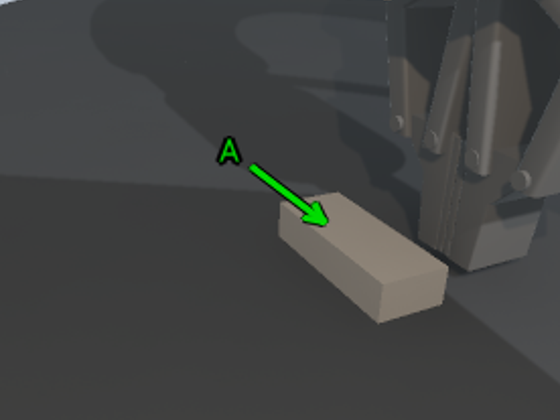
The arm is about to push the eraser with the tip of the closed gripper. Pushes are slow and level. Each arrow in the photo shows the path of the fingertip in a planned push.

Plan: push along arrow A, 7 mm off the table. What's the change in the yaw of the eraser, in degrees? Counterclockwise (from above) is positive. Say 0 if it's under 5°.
0

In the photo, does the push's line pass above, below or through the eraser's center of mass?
Through it

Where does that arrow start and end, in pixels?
From (253, 167) to (323, 221)
